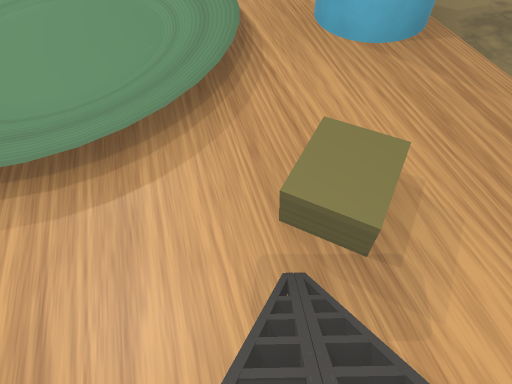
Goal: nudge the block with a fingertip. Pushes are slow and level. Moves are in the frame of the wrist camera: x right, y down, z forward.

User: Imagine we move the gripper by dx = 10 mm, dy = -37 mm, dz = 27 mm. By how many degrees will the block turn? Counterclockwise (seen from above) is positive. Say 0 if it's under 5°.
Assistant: -29

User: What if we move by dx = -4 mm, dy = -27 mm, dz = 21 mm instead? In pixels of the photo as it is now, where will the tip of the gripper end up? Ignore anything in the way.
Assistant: (280, 205)
